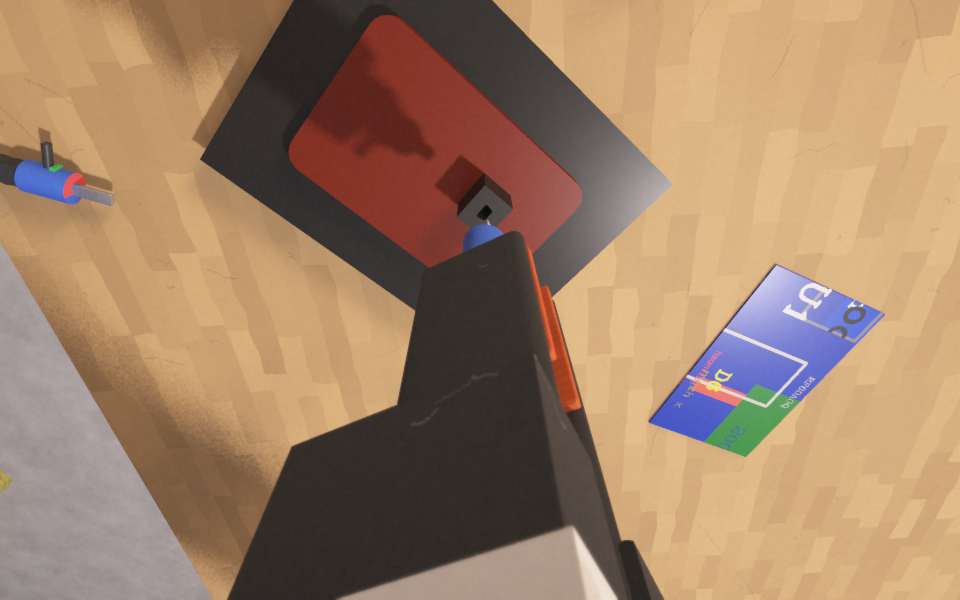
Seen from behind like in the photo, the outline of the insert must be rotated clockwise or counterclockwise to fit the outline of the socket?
counterclockwise
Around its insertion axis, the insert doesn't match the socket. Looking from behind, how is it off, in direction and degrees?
Clockwise by 10°
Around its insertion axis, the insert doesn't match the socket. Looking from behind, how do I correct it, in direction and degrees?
Counter-clockwise by 10°
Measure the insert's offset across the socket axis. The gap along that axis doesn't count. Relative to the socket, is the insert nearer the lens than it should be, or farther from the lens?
Nearer
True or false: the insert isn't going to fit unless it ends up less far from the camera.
False
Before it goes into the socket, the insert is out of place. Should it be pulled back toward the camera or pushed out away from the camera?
Pushed out
